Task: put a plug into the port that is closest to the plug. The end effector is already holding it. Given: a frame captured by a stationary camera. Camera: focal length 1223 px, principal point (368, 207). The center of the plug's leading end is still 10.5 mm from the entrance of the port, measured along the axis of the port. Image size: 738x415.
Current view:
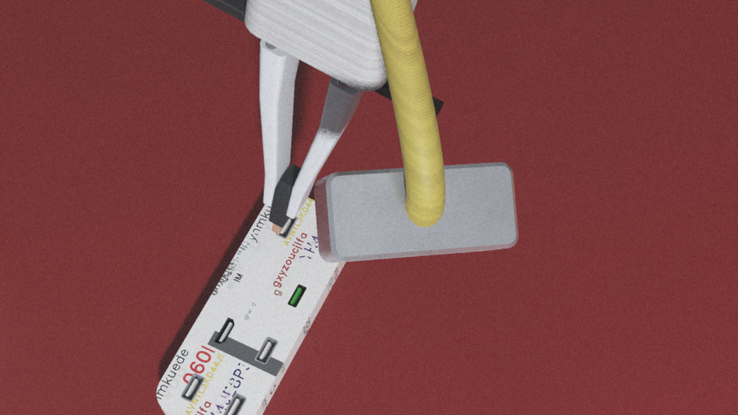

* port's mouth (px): (286, 225)
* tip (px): (280, 224)
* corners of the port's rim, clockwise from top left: (287, 214), (296, 218), (285, 237), (276, 233)
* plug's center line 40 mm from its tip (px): (289, 184)
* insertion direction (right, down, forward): [0.01, 0.46, 0.89]
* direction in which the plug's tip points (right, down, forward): [-0.17, 0.51, 0.84]
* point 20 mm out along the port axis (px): (283, 208)
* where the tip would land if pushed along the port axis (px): (282, 233)
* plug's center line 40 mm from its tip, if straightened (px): (274, 188)
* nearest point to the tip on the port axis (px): (285, 216)
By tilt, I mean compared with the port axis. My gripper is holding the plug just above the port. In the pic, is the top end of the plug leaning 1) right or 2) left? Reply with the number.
1
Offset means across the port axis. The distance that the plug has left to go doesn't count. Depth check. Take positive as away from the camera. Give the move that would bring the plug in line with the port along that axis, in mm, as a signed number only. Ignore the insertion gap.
+3.9
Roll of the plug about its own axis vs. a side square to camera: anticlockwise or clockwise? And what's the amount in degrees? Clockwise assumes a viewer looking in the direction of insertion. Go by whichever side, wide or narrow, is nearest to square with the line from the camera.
clockwise, 19°
